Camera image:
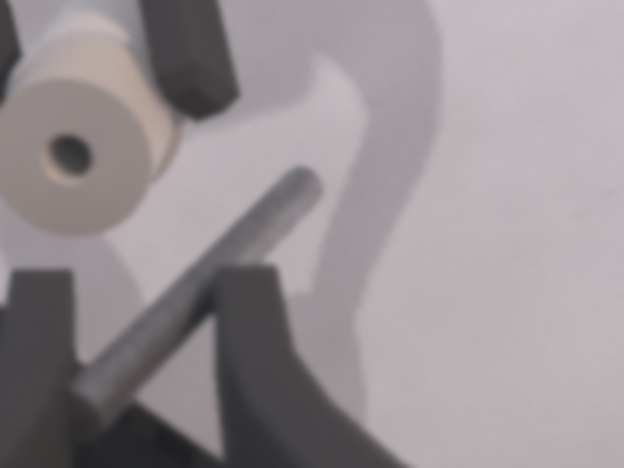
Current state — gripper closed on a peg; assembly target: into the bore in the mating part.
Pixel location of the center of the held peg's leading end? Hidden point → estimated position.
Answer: (303, 186)
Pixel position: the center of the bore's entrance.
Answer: (68, 158)
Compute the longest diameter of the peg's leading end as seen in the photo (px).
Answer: 44
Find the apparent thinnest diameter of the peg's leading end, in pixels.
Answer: 37
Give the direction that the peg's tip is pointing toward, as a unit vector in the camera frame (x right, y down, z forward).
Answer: [0.46, -0.28, 0.84]
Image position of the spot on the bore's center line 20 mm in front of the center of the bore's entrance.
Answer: (23, 233)
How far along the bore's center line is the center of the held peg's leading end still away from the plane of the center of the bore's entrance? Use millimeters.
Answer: 0.9 mm
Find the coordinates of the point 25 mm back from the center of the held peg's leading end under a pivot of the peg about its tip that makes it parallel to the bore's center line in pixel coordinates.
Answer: (282, 289)
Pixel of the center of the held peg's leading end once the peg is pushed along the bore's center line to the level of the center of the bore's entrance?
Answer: (304, 183)
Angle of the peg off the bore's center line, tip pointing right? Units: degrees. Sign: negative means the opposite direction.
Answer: +15
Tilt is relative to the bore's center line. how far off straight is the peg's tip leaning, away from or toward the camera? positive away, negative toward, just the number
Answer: -8°
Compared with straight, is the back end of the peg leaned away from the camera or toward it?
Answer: Away from the camera
